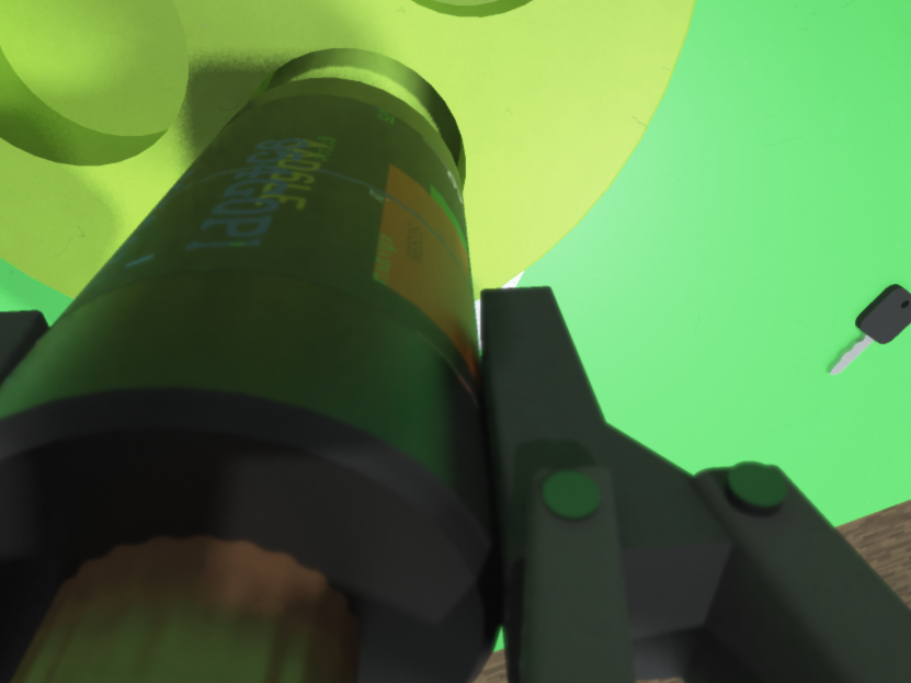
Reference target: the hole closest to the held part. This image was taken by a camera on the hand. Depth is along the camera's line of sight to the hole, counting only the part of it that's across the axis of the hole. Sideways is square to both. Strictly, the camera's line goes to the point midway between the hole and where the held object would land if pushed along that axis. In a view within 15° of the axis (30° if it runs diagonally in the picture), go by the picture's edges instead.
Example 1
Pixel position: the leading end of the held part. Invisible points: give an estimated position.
(338, 203)

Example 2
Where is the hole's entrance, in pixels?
(352, 168)

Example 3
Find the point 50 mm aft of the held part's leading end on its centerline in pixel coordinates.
(299, 335)

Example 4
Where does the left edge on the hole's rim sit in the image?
(237, 128)

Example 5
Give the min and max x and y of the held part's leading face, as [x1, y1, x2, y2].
[221, 85, 453, 302]

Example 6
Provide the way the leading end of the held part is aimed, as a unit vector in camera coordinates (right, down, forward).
[-0.05, -0.52, 0.85]

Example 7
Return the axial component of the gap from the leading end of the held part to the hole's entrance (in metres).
0.026 m

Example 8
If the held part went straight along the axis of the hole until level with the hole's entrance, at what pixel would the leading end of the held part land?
(350, 165)

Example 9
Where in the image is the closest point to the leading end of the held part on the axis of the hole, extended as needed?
(340, 206)

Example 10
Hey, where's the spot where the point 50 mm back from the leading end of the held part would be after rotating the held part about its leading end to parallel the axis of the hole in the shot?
(300, 323)

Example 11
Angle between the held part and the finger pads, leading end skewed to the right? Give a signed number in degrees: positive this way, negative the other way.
0

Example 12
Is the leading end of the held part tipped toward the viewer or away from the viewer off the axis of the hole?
Toward

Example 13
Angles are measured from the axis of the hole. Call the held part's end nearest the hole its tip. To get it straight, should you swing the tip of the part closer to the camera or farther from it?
farther

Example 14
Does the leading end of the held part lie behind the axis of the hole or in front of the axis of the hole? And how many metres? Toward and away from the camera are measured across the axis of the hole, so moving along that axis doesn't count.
In front, 0.001 m

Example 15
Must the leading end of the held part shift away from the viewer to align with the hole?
Yes
